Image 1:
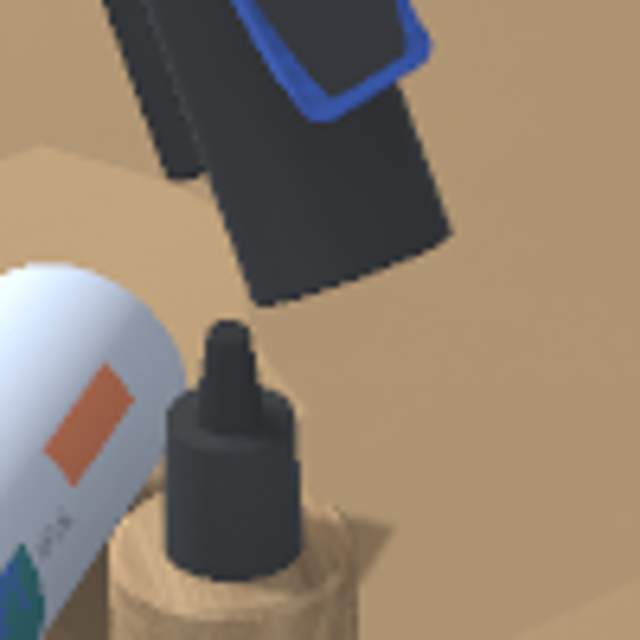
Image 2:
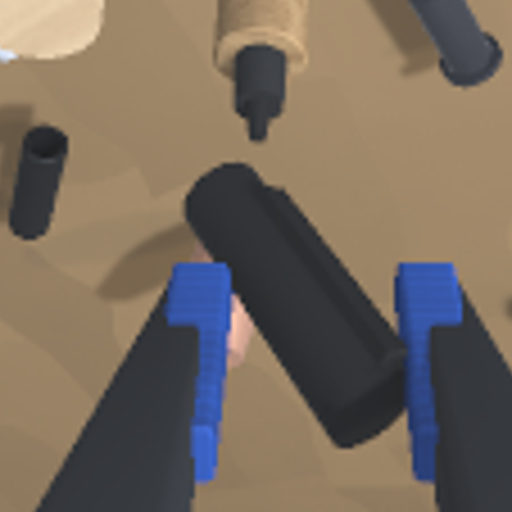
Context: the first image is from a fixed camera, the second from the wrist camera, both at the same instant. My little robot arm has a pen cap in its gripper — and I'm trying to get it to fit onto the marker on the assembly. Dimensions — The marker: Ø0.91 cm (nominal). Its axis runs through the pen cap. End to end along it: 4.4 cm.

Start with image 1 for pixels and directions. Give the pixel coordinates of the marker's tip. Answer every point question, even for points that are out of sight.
[228, 331]

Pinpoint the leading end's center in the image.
[354, 271]

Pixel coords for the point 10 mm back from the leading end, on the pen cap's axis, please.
[299, 119]

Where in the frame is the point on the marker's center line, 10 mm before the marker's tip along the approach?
[225, 194]

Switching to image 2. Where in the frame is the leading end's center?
[220, 194]

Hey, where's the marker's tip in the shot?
[257, 138]

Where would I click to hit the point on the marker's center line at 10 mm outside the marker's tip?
[254, 192]

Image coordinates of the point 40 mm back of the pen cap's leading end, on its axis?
[358, 389]

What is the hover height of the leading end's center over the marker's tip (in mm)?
6.3 mm

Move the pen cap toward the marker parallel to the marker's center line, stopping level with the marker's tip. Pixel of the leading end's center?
[222, 161]

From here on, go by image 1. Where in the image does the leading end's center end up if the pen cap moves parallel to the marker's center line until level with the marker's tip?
[355, 357]

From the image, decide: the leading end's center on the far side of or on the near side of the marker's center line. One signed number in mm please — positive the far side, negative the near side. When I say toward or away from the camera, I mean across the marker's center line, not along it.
-3.3

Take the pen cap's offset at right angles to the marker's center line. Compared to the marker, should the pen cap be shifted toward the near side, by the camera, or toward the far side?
Toward the far side, 3.3 mm.

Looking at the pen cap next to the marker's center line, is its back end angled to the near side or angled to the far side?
Far side

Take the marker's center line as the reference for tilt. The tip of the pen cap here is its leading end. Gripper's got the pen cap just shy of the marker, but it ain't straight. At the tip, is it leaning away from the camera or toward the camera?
Toward

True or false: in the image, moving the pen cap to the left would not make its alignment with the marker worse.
True

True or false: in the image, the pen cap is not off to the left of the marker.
True

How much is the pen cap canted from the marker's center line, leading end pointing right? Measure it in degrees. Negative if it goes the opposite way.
+19

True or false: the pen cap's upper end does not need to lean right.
false

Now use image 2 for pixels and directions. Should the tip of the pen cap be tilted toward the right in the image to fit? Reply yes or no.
yes

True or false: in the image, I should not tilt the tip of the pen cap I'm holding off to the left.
True
